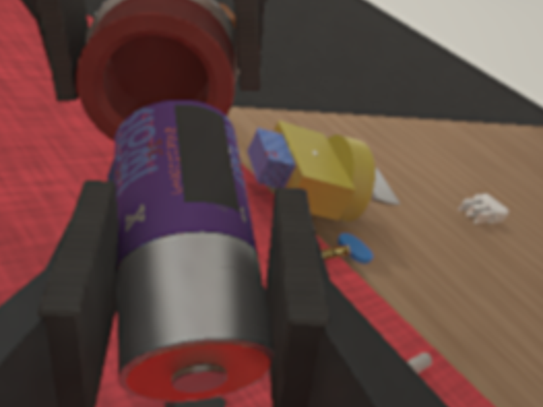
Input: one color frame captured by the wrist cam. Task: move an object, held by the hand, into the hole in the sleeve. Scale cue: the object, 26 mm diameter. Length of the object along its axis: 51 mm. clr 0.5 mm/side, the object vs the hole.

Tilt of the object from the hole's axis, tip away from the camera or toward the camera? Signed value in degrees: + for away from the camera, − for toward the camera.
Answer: -16
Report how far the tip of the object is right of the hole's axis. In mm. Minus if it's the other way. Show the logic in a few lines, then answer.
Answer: Tip at [175, 142], hole at [155, 88]
Gap along the axis ≈ 25.8 mm
Pushed straight in, it lands at [183, 89]
Its miss has a component of 27.9 px right
Scale that way ≈ 4.02 px/mm
Offset = 27.9 / 4.02 = 6.9 mm
=> 6.9
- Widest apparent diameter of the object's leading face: 121 px
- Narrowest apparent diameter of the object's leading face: 79 px
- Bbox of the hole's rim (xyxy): [101, 38, 208, 135]
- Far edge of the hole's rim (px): [147, 134]
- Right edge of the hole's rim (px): [208, 99]
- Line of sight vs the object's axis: 49°
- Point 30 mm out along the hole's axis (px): [140, 152]
